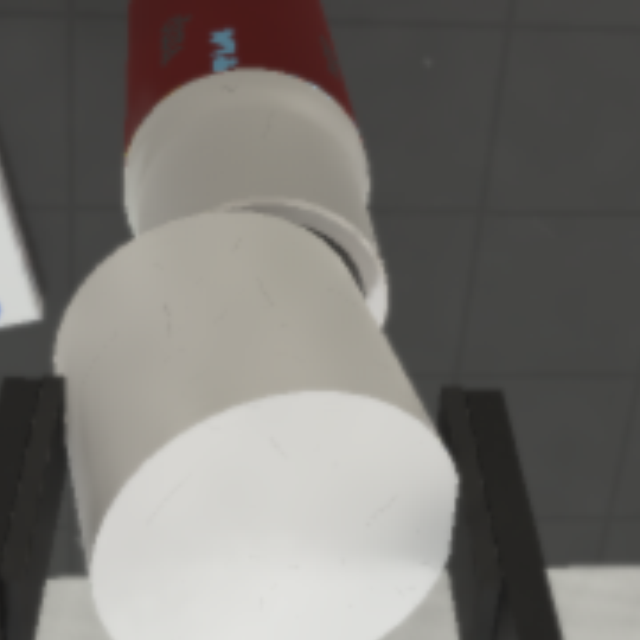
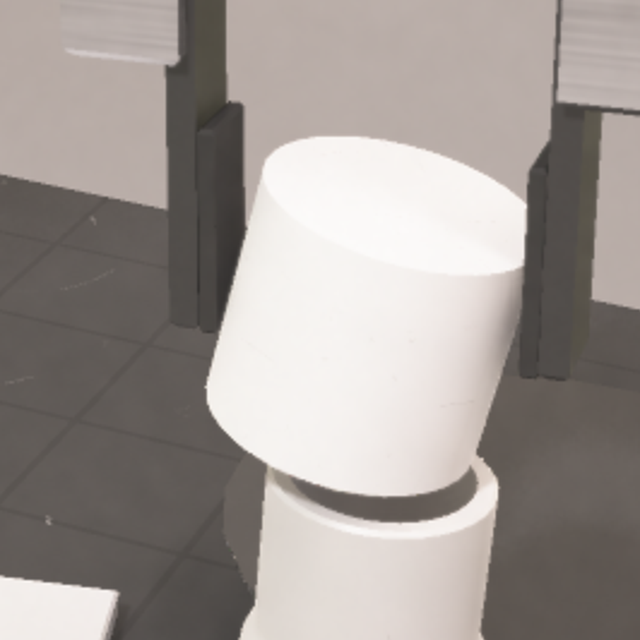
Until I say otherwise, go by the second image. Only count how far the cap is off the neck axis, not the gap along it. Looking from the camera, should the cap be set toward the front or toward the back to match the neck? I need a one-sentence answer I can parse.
It should be set toward the front.
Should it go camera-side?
Yes.
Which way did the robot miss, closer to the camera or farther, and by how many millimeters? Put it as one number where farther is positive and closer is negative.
+1 mm
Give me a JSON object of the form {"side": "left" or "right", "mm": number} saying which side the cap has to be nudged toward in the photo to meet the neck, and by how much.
{"side": "right", "mm": 6}
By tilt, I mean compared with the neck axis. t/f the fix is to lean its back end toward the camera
false
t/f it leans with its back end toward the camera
true
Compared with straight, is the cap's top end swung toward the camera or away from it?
The top end is swung toward the camera.
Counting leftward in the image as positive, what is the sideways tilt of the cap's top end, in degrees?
-9°
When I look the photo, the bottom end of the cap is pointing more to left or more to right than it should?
left
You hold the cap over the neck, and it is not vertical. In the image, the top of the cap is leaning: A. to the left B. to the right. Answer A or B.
B
